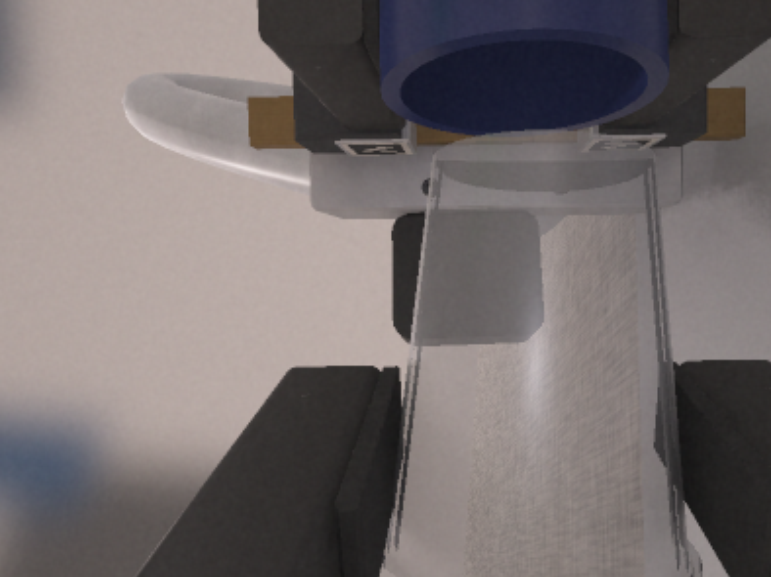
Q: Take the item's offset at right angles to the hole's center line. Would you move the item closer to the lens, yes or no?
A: Yes
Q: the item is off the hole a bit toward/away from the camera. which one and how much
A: away, 1.5 mm
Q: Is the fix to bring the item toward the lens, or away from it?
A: Toward the lens, 1.5 mm.
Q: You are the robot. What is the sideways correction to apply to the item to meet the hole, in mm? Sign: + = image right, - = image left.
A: -2.4 mm
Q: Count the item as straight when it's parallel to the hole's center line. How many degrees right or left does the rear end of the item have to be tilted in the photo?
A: 2° right.
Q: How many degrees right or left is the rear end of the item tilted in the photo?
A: 2° left.
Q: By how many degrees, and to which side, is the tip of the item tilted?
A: 2° to the right
